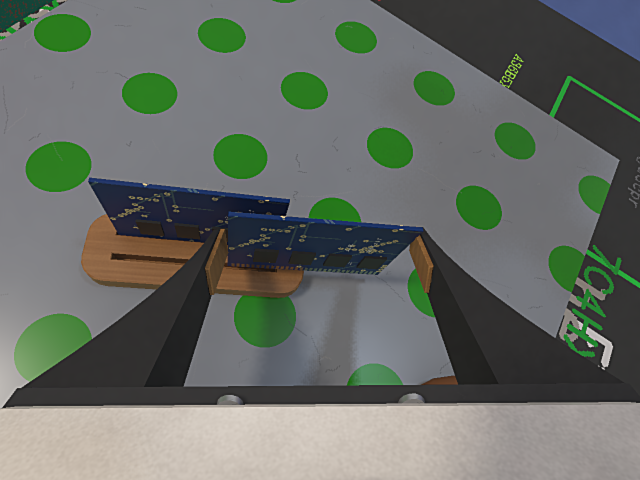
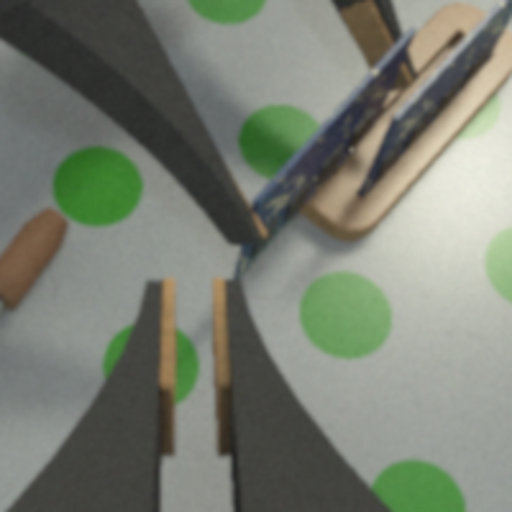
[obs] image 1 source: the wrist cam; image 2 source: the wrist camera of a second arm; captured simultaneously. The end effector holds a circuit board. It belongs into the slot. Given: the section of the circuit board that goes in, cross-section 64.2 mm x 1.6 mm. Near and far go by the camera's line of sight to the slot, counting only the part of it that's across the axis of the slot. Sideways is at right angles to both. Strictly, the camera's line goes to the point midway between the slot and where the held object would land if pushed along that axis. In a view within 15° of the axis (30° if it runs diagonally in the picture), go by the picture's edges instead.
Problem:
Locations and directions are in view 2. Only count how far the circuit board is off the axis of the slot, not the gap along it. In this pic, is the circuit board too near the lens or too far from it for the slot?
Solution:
Too near

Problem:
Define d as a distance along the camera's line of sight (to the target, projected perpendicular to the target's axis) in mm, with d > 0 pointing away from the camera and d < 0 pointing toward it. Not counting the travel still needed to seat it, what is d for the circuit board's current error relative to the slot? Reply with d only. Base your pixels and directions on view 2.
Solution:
-42.5

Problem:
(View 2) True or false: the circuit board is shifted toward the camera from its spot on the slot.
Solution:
True

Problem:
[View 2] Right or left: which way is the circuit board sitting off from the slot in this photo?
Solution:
left
